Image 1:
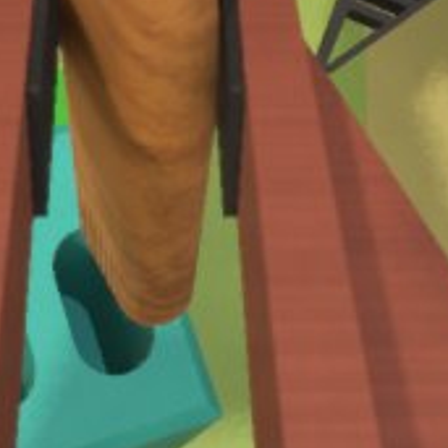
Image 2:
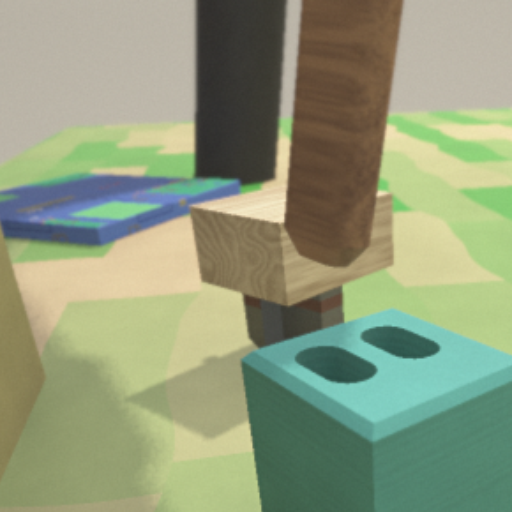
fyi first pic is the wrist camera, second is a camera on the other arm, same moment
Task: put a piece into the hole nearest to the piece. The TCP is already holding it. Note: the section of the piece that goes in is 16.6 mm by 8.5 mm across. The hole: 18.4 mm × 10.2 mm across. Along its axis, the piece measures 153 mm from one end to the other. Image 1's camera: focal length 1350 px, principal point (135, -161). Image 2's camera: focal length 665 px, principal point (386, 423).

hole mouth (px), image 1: (103, 298)
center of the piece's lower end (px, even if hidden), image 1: (135, 262)
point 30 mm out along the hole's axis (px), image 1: (147, 228)
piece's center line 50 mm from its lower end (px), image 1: (136, 83)
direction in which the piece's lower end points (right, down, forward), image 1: [0.00, 0.55, 0.83]
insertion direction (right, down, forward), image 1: [-0.17, 0.53, 0.83]
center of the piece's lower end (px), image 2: (323, 259)
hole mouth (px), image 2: (335, 363)
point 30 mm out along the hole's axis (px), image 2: (324, 190)
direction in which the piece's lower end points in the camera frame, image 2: [-0.15, 0.88, 0.45]
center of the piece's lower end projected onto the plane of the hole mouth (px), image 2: (330, 362)
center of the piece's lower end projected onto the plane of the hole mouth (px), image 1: (108, 304)
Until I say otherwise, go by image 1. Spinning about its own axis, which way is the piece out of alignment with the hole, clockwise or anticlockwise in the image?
It's out anticlockwise.
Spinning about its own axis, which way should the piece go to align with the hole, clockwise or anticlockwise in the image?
It should go clockwise.
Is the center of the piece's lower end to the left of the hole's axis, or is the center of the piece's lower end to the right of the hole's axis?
right
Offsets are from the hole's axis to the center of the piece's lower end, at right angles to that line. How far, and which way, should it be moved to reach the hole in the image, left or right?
0.7 mm left
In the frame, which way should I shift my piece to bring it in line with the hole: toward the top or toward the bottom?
top
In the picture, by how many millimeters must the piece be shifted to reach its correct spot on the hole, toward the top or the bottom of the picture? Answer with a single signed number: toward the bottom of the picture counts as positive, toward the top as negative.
-0.6 mm
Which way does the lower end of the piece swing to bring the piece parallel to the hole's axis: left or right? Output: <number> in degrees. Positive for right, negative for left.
-10
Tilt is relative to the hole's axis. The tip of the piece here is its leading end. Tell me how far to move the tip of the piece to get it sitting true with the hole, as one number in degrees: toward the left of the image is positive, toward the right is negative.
10°
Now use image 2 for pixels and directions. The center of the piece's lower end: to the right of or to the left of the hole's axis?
left
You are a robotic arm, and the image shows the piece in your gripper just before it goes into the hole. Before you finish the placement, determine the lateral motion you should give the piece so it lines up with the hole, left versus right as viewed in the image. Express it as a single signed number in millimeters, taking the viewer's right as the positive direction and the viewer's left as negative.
+0.8 mm
